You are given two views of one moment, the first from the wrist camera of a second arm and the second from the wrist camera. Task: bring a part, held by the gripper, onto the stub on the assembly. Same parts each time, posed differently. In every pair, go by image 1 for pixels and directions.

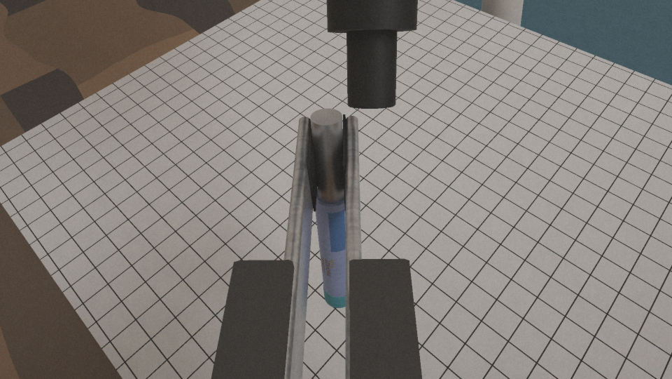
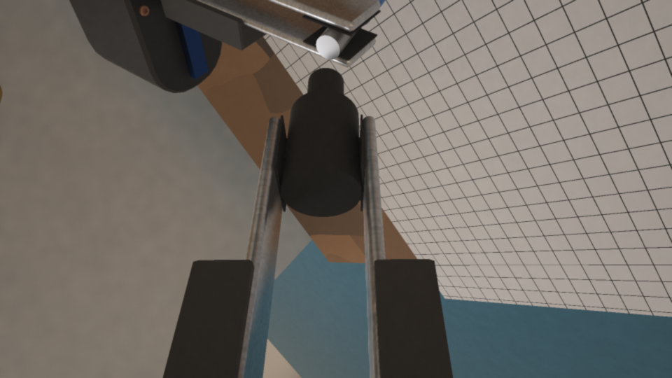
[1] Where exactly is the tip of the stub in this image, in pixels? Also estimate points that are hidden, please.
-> (326, 116)

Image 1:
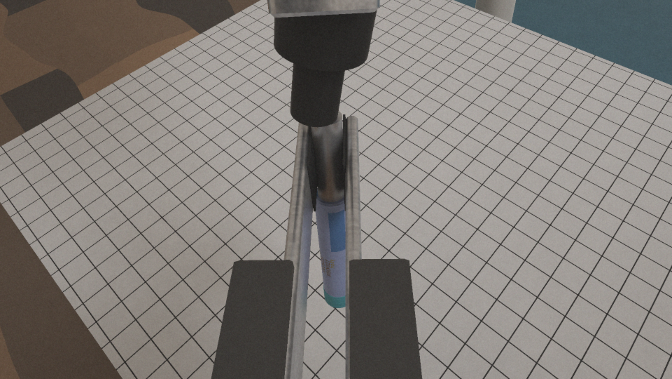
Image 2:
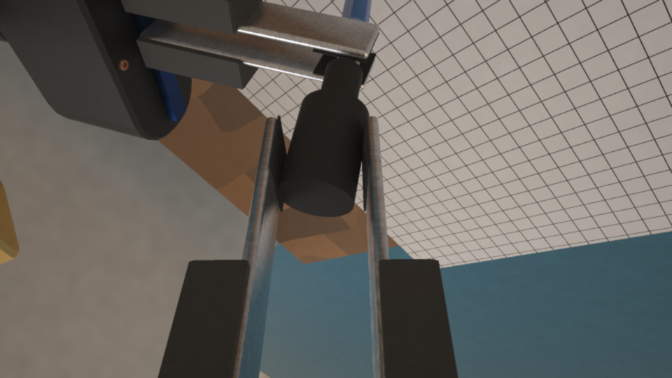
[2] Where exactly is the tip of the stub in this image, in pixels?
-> (326, 116)

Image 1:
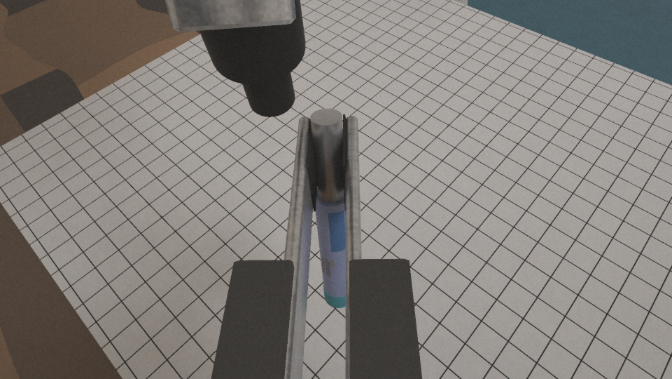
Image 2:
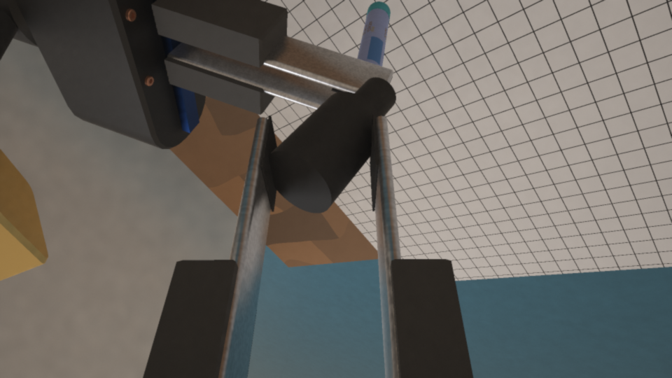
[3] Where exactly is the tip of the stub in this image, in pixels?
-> (326, 116)

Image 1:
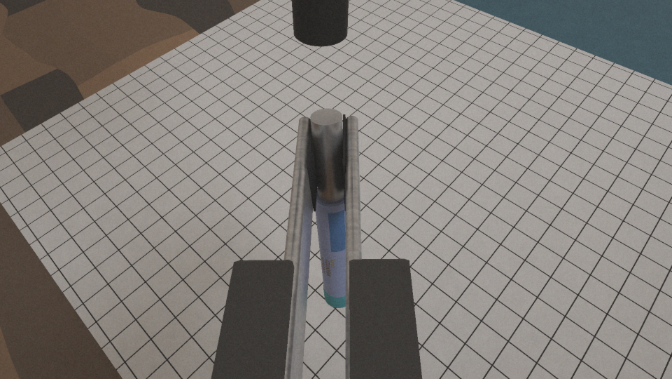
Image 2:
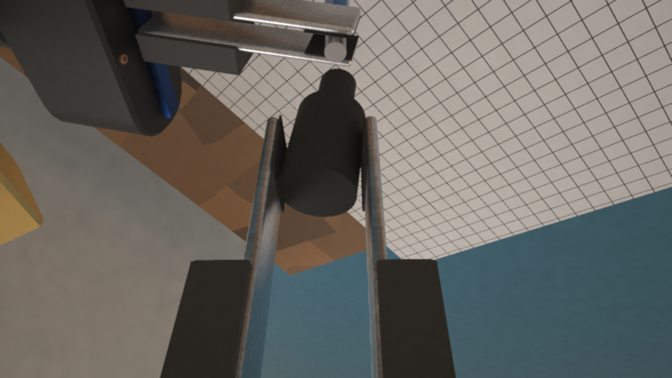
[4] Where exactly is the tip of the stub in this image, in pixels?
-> (326, 116)

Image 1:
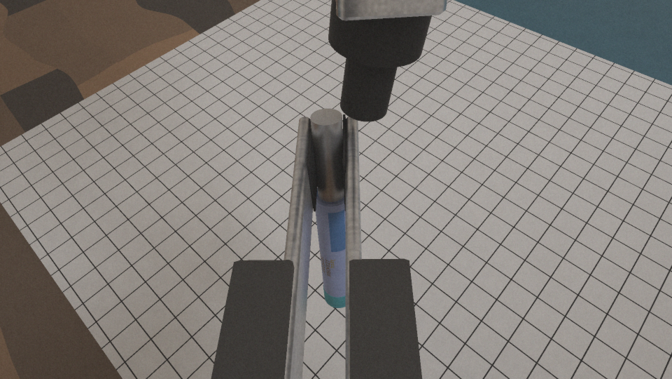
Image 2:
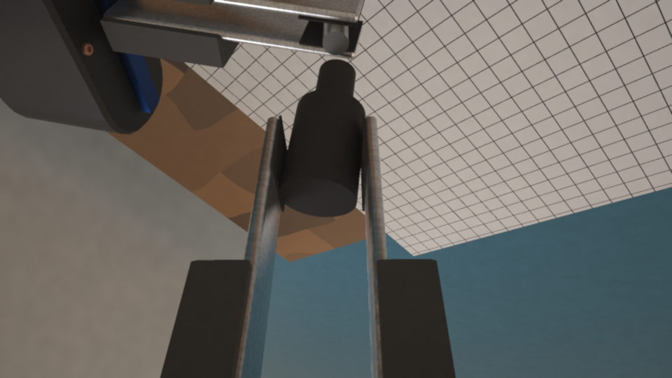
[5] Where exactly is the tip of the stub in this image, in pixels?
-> (326, 116)
